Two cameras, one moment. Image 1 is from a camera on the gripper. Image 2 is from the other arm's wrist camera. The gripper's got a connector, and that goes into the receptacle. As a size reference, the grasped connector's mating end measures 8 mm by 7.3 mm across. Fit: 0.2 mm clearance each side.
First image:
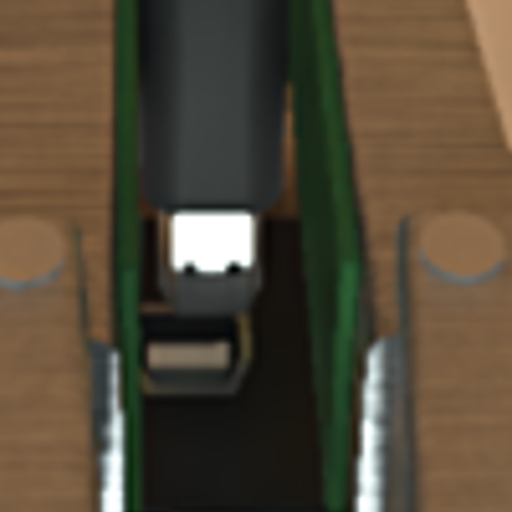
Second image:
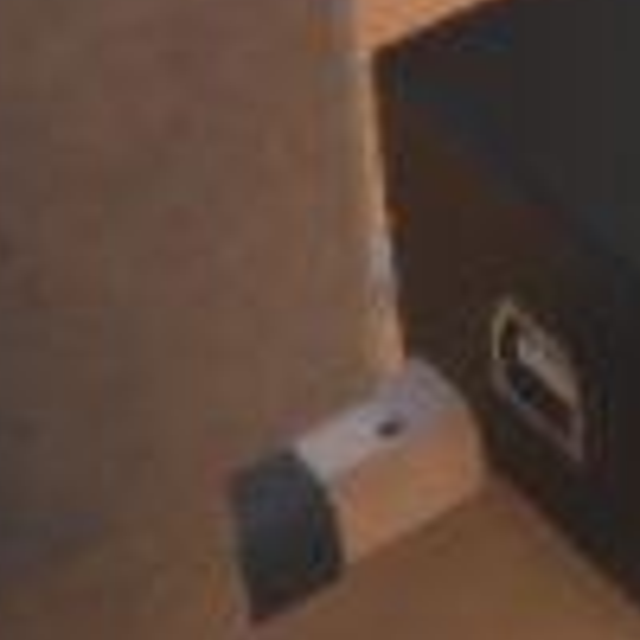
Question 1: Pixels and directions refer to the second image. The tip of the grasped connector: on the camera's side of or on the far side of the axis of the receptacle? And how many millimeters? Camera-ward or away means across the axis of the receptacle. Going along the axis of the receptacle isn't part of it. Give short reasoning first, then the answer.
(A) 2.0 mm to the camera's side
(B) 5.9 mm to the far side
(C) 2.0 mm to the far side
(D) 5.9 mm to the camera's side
The second image: tip at [449, 415], receptacle at [536, 375]
The first image: tip at [209, 281], receptacle at [189, 348]
Let g be the gap along the axis, d the offset away from the second image's camera, and s the offset downward in the second image
s ≈ -0.4 mm
In the second image it looks 6.5 mm out along the axis: 0.91 g + 0.42 d = 6.5
In the first image it looks 1.6 mm across the axis (right is positive): 0.63 d - 0.78 s = 1.6
Solving: g = 6.2 mm, d = 2.0 mm
Answer: C
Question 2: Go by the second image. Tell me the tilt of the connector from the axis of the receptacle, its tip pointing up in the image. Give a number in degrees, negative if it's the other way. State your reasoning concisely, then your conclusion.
Tip at [449, 415]
10 mm back along its center line: [326, 482]
If it were straight, that would be at [326, 482]
The difference has a component of 0.0 px down in the image
At about 15.2 px/mm, that's 0.0 / 15.2 = 0.0 mm
Its tail end leans asin(0.0 / 10) = 0° that way
Answer: 0
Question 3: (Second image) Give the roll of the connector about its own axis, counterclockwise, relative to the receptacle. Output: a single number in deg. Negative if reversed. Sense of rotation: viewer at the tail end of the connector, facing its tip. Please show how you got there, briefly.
Across its tip, its midline runs from [416, 383] to [484, 448]
Matched to the receptacle, that would run from [416, 383] to [484, 448]
So it's rolled about 0°
Answer: 0
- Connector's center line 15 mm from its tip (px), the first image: [211, 143]
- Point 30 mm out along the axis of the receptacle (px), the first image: [190, 68]
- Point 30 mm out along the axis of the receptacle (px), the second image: [152, 584]
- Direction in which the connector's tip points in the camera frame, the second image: [0.81, -0.47, 0.36]
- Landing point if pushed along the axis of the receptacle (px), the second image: [522, 375]
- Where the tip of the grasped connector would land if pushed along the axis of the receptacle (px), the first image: [209, 335]
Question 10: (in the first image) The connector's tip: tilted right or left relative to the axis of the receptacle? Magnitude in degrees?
0 degrees
